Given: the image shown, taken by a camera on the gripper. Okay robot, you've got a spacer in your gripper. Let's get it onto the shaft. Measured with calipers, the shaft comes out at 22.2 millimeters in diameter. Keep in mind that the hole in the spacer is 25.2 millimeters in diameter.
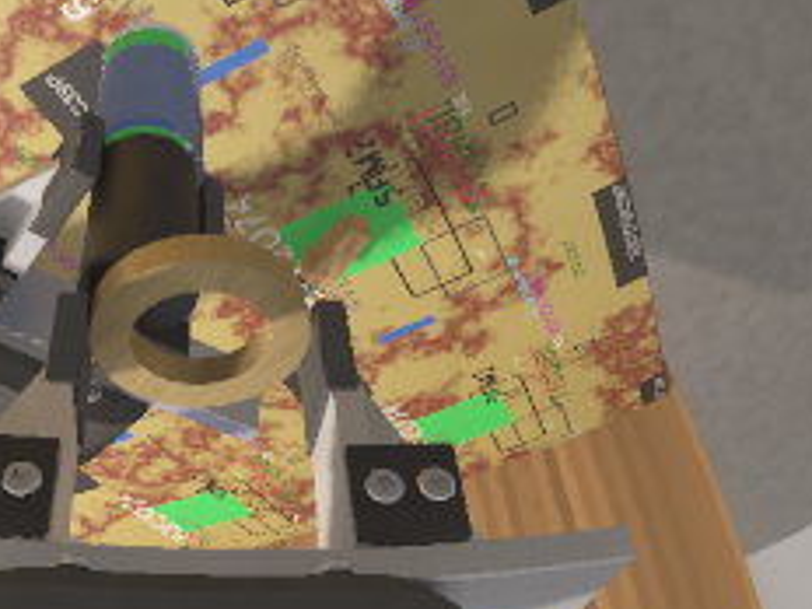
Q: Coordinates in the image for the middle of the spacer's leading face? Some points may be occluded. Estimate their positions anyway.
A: [199, 314]
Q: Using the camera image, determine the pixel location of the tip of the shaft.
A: [138, 291]
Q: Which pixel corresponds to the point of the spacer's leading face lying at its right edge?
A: [305, 313]
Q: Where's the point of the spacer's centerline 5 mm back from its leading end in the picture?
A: [200, 334]
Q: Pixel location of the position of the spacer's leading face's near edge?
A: [204, 233]
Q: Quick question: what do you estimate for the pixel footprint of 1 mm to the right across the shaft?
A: 5.5
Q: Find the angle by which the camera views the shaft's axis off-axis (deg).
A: 46
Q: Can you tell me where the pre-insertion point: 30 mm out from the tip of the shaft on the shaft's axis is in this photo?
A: [129, 427]
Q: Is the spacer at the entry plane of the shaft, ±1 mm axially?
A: yes
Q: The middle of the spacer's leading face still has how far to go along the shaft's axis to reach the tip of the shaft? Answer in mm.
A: 1 mm
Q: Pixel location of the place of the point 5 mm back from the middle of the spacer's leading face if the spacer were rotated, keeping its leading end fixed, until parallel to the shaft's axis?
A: [199, 334]
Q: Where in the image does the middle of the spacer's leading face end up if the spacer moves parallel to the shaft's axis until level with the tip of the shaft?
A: [199, 311]
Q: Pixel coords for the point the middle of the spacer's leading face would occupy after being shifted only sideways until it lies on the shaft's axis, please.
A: [138, 293]
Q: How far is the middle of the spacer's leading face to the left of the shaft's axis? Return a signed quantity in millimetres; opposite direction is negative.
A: -11
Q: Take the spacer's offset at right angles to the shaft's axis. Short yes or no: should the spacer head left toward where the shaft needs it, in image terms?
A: Yes
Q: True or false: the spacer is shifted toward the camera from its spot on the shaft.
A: False
